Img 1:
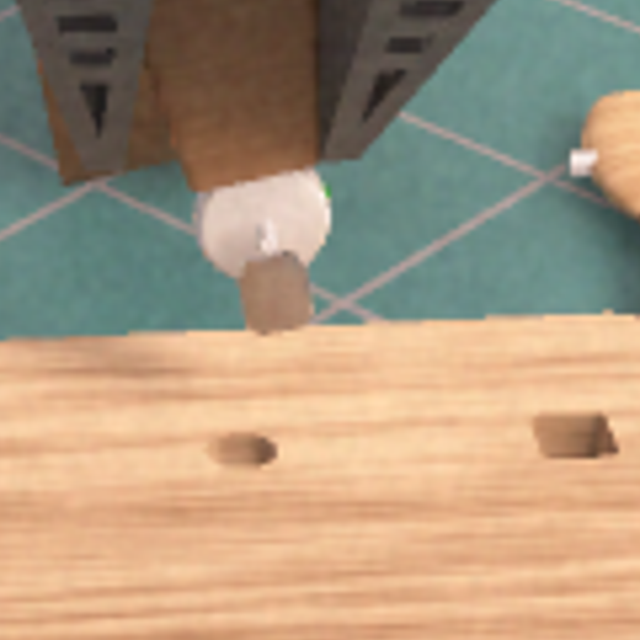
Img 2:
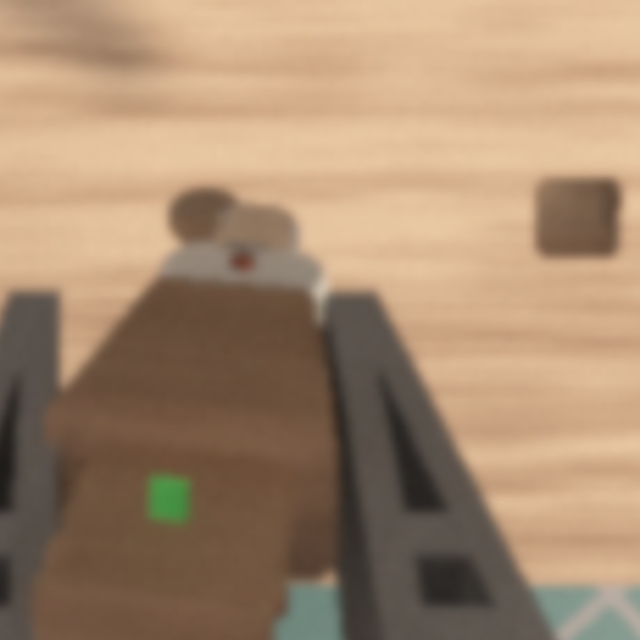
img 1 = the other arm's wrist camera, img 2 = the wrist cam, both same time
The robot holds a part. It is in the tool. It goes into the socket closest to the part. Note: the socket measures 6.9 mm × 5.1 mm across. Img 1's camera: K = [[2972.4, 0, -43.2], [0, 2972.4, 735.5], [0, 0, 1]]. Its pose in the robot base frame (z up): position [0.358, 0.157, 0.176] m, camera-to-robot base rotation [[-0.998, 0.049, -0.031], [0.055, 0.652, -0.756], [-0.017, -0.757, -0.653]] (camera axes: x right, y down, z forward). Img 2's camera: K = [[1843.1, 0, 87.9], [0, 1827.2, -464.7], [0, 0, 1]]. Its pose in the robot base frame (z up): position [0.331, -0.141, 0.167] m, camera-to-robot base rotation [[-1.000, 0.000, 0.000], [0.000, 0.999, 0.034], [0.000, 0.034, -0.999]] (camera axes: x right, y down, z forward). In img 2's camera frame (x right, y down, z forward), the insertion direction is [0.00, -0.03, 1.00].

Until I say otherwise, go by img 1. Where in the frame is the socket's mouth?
(242, 450)

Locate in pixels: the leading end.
(279, 319)

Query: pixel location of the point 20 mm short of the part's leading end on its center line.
(246, 136)

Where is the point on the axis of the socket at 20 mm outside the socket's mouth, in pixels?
(252, 272)

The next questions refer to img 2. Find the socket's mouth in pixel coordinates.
(206, 217)

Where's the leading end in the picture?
(260, 230)

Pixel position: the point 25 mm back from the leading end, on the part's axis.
(218, 380)

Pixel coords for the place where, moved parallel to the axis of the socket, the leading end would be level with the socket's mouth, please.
(247, 172)

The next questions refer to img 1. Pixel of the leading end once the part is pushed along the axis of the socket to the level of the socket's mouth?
(273, 425)

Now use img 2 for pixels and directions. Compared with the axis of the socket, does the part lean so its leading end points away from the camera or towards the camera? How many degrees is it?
2.5° away

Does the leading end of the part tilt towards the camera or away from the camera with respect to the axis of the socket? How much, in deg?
2.5° away

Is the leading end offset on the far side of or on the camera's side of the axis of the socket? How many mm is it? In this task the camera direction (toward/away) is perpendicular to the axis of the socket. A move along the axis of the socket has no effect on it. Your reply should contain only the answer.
3.2 mm to the camera's side

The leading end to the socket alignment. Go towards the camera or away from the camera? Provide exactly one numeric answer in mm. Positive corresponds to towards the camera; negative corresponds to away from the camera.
-3.2

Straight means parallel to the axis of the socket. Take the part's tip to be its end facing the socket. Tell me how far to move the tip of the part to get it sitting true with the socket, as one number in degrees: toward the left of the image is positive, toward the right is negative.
11.4°

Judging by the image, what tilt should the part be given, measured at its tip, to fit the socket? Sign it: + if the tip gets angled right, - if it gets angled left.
-11.4°

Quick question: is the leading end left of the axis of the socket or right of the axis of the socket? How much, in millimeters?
4.2 mm right

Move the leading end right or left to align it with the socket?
left

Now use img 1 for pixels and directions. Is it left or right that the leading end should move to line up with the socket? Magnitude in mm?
2.8 mm left

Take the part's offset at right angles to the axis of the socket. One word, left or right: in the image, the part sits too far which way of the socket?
right
